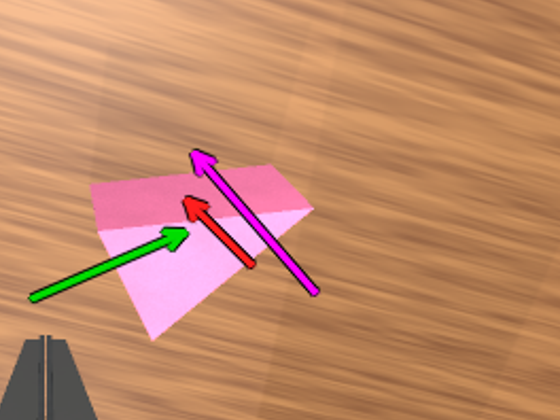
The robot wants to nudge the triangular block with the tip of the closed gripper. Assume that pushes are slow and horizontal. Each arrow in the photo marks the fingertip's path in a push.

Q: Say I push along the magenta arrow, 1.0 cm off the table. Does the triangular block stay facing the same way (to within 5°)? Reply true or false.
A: false
